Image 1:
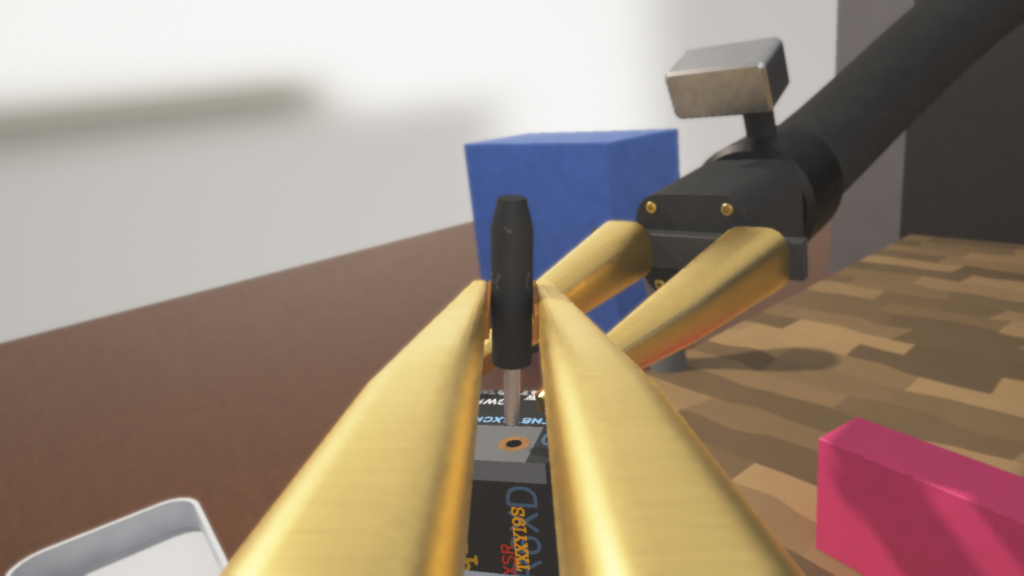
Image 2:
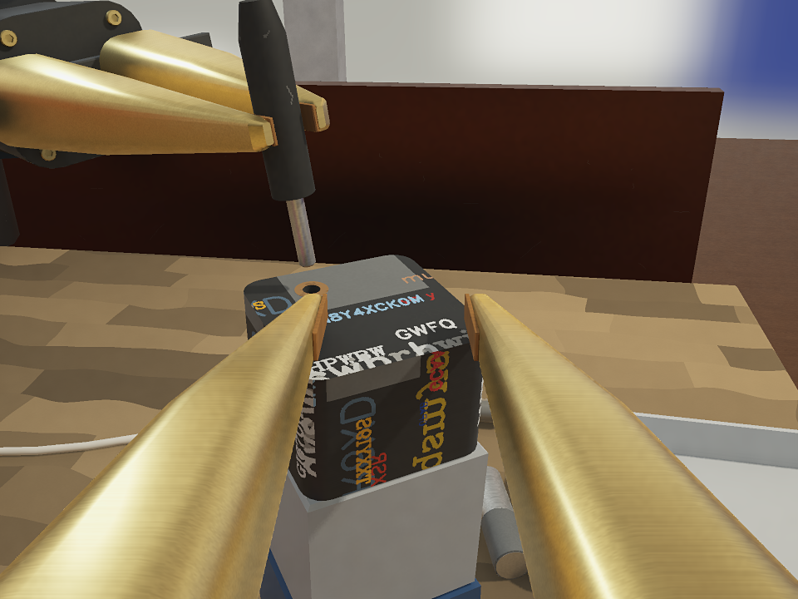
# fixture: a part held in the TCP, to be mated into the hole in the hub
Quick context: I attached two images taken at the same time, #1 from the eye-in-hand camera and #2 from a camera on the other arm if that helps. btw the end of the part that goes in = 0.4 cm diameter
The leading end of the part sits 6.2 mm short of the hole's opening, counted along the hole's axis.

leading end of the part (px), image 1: (512, 423)
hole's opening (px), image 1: (513, 443)
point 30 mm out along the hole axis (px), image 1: (503, 334)
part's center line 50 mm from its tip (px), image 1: (512, 236)
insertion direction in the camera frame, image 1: [0.09, 0.97, 0.22]
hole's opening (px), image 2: (311, 289)
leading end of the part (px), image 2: (307, 264)
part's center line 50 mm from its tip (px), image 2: (264, 46)
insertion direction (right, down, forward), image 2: [-0.02, 0.87, 0.49]
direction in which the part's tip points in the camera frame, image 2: [0.13, 0.88, 0.46]
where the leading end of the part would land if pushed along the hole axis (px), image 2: (308, 287)
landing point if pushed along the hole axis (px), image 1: (514, 445)
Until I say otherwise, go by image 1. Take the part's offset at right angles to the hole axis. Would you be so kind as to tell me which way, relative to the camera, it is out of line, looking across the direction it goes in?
Toward the camera
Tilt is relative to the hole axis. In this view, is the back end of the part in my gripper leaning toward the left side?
No
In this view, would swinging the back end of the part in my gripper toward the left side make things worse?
No
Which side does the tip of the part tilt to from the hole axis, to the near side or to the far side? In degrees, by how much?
far side, 8°
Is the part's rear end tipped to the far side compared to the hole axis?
no
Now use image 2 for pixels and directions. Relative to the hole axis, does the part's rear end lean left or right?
left
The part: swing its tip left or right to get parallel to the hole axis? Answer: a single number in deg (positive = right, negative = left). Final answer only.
-8
